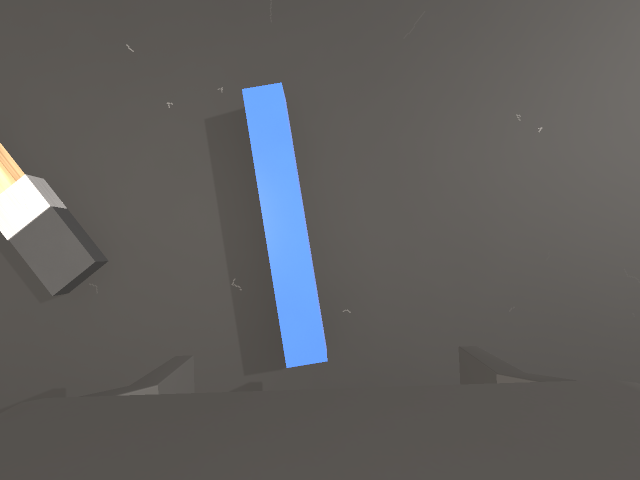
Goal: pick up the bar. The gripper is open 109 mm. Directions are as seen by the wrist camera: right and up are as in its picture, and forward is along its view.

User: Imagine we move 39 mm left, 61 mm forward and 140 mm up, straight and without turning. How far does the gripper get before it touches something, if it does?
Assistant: All the way
